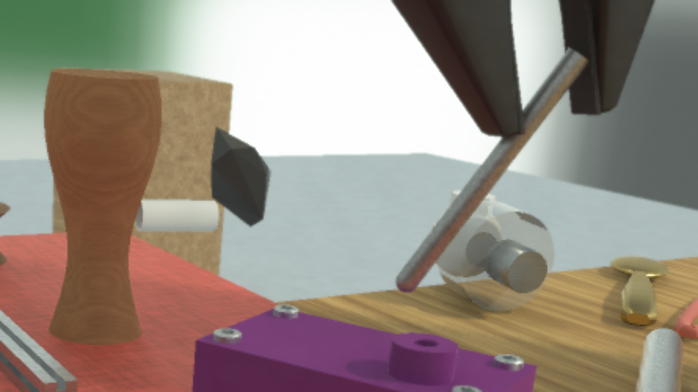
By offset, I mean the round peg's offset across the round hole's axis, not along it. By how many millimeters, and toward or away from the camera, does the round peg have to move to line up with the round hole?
3.6 mm away from the camera.
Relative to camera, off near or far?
Near
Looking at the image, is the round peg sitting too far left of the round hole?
Yes
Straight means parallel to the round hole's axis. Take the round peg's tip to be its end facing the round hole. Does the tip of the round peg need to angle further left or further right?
Further right
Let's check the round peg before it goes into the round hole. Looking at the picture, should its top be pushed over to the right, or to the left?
Left
